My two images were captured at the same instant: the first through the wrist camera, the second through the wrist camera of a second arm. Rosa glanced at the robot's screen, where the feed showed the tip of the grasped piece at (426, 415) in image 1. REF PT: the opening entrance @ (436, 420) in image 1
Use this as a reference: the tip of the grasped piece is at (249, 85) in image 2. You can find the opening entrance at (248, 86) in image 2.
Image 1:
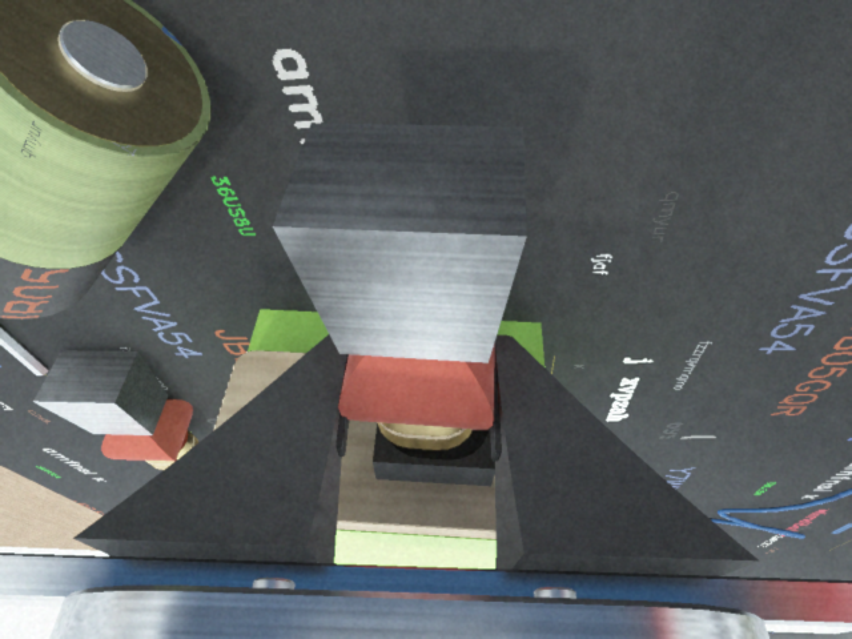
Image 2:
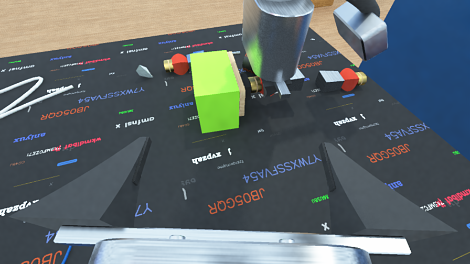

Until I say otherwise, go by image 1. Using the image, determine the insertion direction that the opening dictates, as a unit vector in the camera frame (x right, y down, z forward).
[0.00, 0.59, 0.80]

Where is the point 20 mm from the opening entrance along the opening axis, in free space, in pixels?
(438, 375)

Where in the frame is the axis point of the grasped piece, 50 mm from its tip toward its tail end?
(413, 260)

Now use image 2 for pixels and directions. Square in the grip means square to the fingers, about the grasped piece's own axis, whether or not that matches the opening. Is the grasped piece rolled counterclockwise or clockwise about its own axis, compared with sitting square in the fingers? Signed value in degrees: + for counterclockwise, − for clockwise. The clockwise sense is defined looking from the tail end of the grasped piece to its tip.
-4

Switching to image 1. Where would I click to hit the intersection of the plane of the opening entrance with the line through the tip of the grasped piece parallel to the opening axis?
(426, 419)

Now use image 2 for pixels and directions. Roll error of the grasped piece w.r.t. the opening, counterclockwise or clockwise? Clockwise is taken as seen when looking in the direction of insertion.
clockwise

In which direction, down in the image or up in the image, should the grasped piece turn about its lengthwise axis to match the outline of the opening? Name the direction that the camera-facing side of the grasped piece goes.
down

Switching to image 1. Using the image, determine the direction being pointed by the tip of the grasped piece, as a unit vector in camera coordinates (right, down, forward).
[0.04, 0.60, 0.80]

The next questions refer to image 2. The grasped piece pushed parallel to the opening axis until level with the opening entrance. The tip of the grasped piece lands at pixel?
(247, 85)

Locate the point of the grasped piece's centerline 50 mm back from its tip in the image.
(287, 79)

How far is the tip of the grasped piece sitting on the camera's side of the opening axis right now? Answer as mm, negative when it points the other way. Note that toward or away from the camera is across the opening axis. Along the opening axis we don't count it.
-2

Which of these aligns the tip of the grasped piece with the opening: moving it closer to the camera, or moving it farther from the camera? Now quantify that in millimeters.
closer, 2 mm

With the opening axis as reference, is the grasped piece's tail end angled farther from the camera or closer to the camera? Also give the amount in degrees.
farther, 2°

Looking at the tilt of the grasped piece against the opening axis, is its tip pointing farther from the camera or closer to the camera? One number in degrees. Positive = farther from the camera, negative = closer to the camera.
-2

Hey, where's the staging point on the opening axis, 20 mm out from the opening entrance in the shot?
(263, 84)

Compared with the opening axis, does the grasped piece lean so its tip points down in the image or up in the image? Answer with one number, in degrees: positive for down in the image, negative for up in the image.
1

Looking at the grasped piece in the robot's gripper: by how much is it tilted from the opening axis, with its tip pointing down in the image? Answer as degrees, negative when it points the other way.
1

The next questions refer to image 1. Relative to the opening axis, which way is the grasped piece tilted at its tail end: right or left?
left

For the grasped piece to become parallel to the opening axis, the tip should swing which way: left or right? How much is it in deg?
left, 2°
